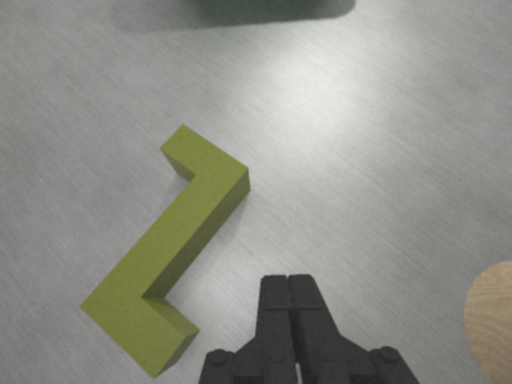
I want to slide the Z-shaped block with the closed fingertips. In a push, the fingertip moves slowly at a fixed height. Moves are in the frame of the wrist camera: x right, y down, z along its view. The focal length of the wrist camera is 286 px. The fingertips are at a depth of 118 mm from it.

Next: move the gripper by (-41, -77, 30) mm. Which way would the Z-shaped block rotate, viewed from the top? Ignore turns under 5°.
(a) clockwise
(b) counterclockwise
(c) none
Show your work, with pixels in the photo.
The push goes from (287, 299) to (201, 129).
In the photo, it goes mostly up.
The center of mass is at (179, 238).
The push's line passes right of the center of mass.
Pushing up, right of the center of mass, turns it counterclockwise.
Answer: b
